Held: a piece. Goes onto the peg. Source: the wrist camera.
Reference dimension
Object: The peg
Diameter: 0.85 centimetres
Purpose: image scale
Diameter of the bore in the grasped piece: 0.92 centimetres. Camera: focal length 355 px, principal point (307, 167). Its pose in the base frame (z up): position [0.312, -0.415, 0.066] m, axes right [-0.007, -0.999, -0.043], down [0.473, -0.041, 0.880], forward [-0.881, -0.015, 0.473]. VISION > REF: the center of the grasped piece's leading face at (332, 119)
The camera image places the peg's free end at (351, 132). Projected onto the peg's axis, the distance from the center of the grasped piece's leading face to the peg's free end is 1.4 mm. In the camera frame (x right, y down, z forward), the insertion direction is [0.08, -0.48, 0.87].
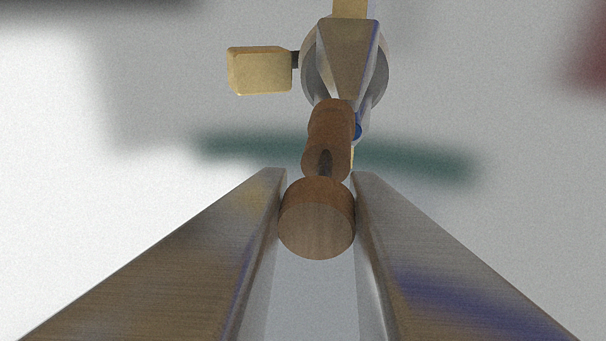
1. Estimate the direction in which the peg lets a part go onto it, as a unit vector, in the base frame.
[-1.00, -0.07, -0.02]
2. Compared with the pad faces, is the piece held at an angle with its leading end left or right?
right
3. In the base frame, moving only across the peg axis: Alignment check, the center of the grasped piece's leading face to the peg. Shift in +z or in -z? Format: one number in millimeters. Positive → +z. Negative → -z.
5.5
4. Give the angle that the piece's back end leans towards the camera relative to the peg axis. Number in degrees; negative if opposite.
-2
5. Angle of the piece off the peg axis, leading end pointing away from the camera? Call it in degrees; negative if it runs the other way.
-2
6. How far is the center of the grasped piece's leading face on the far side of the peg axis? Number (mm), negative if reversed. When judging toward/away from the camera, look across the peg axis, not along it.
-6.2
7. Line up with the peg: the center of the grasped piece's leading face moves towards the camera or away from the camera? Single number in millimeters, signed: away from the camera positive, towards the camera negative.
6.2
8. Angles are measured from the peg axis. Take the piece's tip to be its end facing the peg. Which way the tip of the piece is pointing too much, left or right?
It points too much to the right.
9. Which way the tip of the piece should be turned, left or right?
It should be turned to the left.
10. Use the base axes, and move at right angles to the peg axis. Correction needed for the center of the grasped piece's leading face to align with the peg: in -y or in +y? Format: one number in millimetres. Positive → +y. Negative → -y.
-7.8
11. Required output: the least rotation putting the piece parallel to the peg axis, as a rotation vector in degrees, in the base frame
[0, 2, -2]
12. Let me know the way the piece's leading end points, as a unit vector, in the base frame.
[-0.99, -0.12, -0.05]
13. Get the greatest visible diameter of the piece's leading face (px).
45 px
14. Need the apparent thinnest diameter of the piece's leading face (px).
41 px
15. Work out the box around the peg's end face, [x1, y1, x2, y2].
[342, 123, 360, 140]
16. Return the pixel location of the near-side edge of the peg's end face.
(351, 123)
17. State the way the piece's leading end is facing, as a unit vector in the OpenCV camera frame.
[0.12, -0.51, 0.85]
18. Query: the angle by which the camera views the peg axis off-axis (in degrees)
23°
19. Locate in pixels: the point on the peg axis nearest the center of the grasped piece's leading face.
(351, 133)
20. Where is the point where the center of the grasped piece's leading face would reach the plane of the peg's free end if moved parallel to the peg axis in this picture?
(333, 117)
